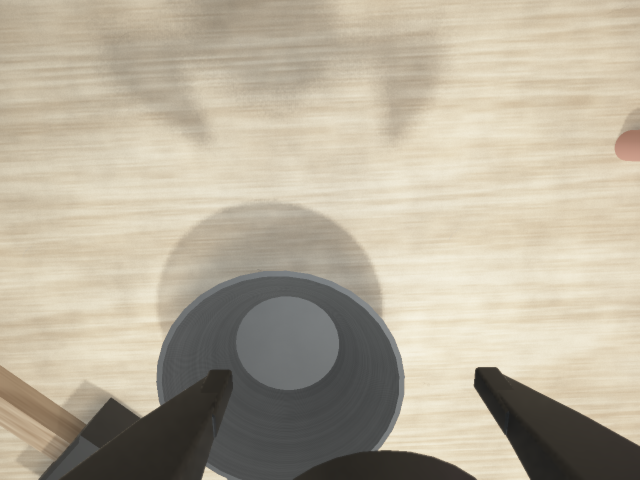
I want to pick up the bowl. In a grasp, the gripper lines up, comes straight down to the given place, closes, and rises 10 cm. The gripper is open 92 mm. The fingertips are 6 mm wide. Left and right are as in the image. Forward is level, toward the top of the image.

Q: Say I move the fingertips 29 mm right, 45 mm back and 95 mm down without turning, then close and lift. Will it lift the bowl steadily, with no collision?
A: No.

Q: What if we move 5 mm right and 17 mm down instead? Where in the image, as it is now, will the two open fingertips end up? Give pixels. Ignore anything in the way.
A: (252, 356) and (470, 354)

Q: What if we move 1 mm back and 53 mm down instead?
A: (254, 321) and (434, 319)

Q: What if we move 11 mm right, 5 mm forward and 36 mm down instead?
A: (272, 326) and (469, 324)

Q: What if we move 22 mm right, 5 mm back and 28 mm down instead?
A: (295, 353) and (497, 351)

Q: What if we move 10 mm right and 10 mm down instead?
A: (263, 365) and (490, 363)

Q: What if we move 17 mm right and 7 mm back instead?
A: (277, 395) and (515, 393)

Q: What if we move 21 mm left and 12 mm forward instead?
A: (175, 351) and (421, 348)
